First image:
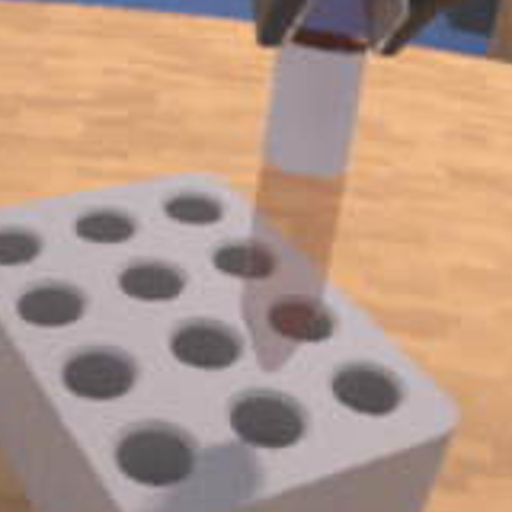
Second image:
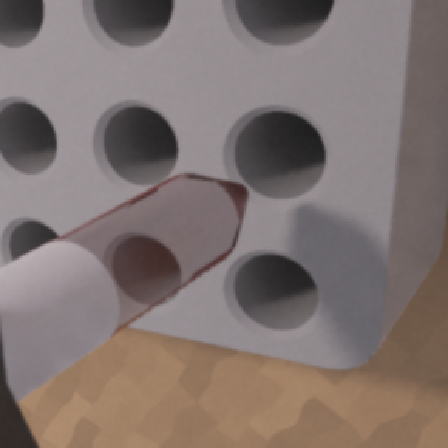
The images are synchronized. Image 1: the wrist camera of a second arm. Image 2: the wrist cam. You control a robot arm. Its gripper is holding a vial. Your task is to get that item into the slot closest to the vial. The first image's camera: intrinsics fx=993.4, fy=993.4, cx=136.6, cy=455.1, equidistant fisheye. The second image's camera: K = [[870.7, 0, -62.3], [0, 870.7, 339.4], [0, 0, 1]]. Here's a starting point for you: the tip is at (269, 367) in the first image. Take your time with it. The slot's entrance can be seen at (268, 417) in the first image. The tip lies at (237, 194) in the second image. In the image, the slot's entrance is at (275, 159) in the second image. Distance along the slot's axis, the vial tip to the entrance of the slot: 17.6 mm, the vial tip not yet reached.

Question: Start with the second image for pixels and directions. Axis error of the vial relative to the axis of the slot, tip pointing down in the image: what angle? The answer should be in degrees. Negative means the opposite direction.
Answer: 1

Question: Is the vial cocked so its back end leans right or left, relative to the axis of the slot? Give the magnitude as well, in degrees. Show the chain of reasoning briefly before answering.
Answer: Tip at (237, 194)
50 mm back along its center line: (104, 275)
If it were straight, that would be at (127, 291)
The difference has a component of 26.6 px left
At about 5.11 px/mm, that's 26.6 / 5.11 = 5.2 mm
Its back end leans asin(5.2 / 50) = 6° that way, so its tip points right
So: left, 6°

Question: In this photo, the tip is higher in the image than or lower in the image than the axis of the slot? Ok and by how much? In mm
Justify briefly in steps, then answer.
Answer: Tip at (237, 194), slot at (275, 159)
Gap along the axis ≈ 17.6 mm
Pushed straight in, it lands at (268, 167)
Its miss has a component of 9.5 px down in the image
Scale that way ≈ 4.11 px/mm
Offset = 9.5 / 4.11 = 2.3 mm
So: lower, 2.3 mm

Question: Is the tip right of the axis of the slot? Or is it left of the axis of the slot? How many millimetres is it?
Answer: left, 1.1 mm
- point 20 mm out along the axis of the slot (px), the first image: (280, 362)
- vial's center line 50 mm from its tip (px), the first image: (298, 197)
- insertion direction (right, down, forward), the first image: [-0.07, 0.70, 0.71]
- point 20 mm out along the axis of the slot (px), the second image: (240, 190)
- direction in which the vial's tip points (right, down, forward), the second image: [0.70, -0.40, 0.59]
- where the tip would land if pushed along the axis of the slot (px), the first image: (259, 415)

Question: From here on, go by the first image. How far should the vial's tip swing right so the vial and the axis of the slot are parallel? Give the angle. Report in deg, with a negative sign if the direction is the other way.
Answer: -2

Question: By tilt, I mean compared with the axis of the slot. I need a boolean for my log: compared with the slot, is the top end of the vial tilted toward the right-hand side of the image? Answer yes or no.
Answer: no
